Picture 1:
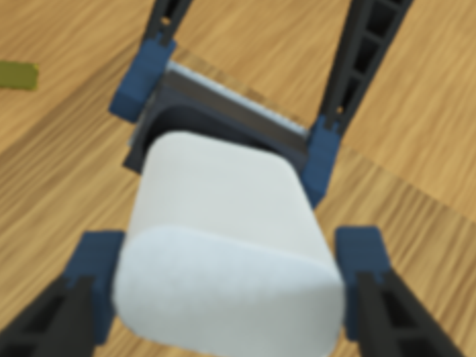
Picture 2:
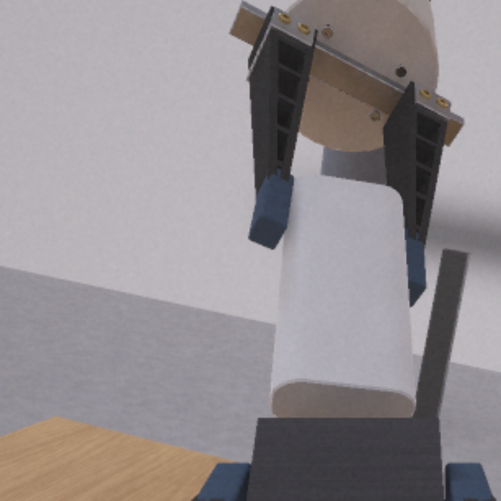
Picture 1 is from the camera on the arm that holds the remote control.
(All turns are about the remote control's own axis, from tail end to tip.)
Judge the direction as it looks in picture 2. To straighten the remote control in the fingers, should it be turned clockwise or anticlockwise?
clockwise
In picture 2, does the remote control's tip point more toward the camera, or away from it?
toward
